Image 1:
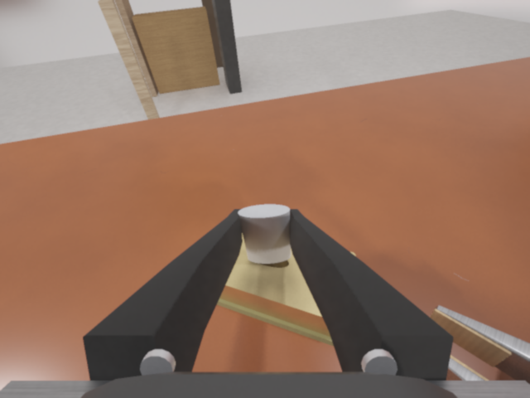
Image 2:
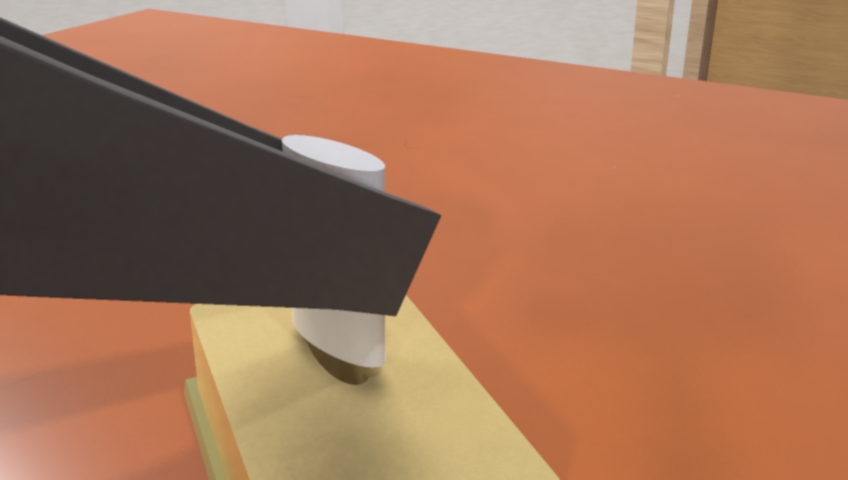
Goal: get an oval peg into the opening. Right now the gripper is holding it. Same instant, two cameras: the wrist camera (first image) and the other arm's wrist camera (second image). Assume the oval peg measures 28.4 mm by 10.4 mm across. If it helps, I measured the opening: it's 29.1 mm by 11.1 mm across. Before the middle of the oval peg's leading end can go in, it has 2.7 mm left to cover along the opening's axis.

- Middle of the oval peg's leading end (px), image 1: (269, 256)
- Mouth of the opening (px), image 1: (267, 258)
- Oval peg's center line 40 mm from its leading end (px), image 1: (263, 212)
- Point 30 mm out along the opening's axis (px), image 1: (266, 227)
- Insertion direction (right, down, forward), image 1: [0.04, 0.76, 0.65]
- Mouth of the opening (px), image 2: (336, 346)
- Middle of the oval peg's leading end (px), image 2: (337, 338)
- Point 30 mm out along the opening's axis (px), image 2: (334, 218)
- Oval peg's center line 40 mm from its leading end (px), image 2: (331, 156)
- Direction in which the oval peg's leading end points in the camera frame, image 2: [-0.02, 0.92, 0.40]
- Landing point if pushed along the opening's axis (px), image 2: (337, 349)
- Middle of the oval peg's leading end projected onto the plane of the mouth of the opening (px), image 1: (269, 259)
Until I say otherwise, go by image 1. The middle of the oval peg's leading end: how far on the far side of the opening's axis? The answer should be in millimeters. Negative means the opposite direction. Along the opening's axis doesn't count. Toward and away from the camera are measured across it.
-0.6
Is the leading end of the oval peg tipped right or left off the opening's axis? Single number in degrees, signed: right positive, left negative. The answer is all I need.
3
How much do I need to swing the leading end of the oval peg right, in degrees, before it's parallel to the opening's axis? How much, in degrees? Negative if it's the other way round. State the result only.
-3
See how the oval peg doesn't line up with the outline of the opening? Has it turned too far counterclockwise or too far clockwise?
counterclockwise
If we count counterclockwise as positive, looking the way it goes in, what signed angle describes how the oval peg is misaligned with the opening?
20°
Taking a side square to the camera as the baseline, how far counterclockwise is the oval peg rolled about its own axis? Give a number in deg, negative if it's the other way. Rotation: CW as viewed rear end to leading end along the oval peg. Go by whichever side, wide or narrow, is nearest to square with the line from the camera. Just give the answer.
-5
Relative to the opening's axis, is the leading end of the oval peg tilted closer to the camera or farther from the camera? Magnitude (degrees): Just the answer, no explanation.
Closer, 1°
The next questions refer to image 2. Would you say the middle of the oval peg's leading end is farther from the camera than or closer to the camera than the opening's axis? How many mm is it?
Closer, 1.2 mm
